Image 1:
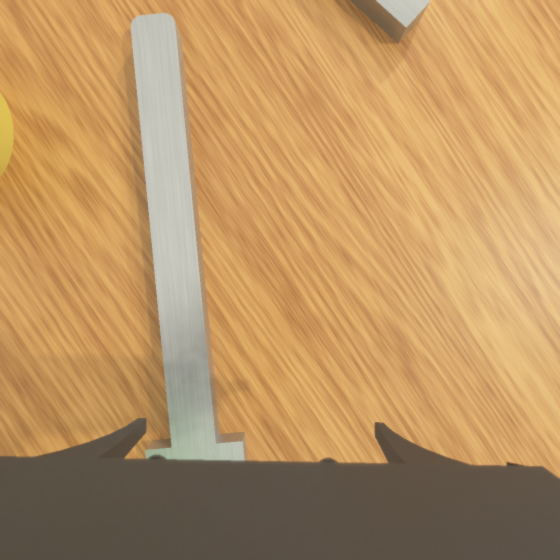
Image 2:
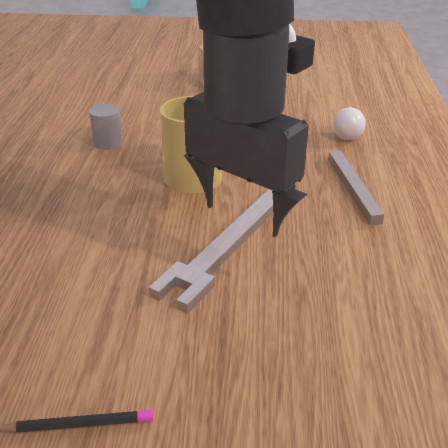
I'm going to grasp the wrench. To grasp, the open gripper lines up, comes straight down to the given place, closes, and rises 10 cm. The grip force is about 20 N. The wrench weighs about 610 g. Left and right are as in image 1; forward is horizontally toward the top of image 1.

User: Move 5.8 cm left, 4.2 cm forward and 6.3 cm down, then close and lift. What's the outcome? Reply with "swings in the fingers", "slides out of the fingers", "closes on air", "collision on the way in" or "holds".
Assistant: holds

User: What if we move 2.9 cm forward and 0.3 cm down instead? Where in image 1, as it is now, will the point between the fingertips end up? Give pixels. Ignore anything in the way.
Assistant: [260, 340]

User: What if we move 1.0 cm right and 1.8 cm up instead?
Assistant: [289, 446]
